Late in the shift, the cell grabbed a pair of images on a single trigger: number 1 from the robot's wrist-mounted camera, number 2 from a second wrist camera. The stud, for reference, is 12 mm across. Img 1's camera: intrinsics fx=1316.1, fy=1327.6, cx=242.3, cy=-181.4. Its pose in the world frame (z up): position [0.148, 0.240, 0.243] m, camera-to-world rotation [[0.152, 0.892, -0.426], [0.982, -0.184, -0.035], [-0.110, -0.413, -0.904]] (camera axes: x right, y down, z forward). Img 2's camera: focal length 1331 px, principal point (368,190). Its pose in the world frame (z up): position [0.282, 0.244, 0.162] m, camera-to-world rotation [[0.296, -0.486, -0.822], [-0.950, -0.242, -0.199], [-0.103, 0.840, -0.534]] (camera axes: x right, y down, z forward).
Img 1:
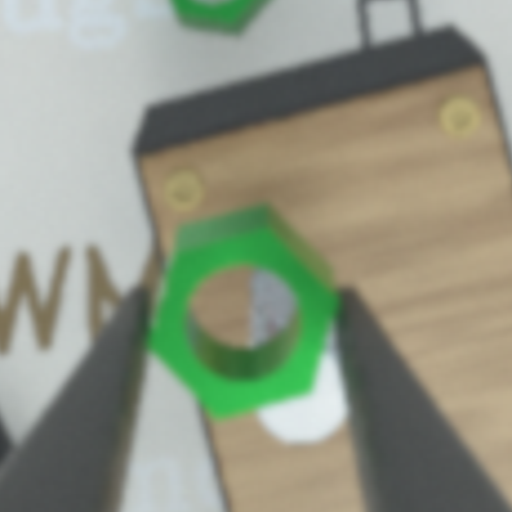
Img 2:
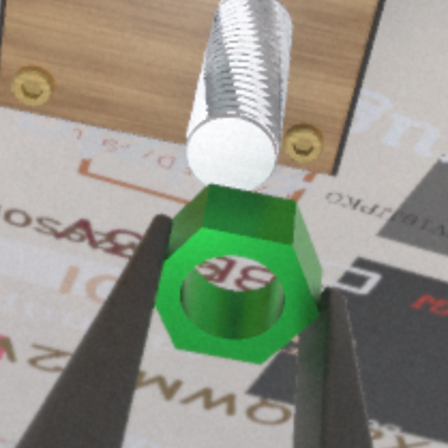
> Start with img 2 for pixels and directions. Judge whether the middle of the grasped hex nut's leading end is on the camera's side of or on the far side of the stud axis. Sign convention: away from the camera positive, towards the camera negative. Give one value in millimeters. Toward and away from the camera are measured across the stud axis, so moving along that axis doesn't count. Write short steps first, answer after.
Img 2: leading end at (239,250), stud at (231,156)
Img 1: leading end at (243,291), stud at (302,395)
Let g be the gap along the axis, d the offset away from img 2's camera, and s the offset to the right in img 2
s ≈ 2.8 mm
In img 2 it looks 11.9 mm out along the axis: 0.53 g + 0.85 d - 0.01 s = 11.9
In img 1 it looks -11.9 mm out along the axis: 0.4 g - 0.89 d + 0.2 s = -11.9
Solving: g = 0.0 mm, d = 14.0 mm
Answer: 14.0
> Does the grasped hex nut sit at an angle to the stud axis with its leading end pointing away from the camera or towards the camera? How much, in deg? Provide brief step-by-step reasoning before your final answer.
If it were straight, the grasped hex nut would be seen about 36° from end-on
It's seen about 36° from end-on
Its rear end leans 36 - 36 = 0°
Answer: 0°
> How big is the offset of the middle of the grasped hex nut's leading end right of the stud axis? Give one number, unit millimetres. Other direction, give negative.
2.8
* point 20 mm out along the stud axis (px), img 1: (310,479)
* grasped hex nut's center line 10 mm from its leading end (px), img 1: (242,323)
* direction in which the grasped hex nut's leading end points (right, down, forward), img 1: [0.00, 0.00, 1.00]
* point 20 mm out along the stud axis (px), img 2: (215,249)
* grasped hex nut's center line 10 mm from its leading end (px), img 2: (232,297)
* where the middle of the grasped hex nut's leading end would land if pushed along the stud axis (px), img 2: (239,249)
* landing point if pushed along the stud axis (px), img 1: (243,290)
